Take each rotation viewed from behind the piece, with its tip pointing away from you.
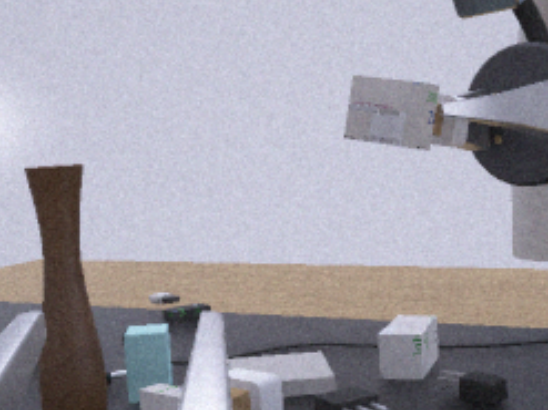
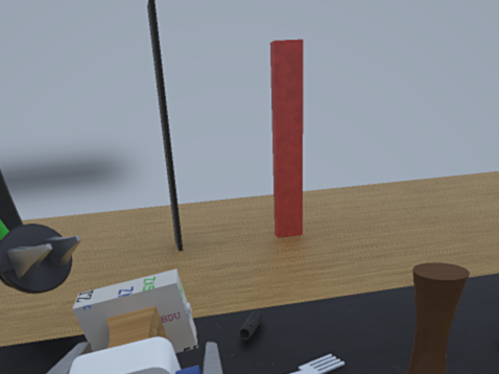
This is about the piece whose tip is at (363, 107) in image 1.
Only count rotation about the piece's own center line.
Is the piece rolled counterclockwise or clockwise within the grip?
counterclockwise
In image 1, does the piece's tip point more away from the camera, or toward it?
toward
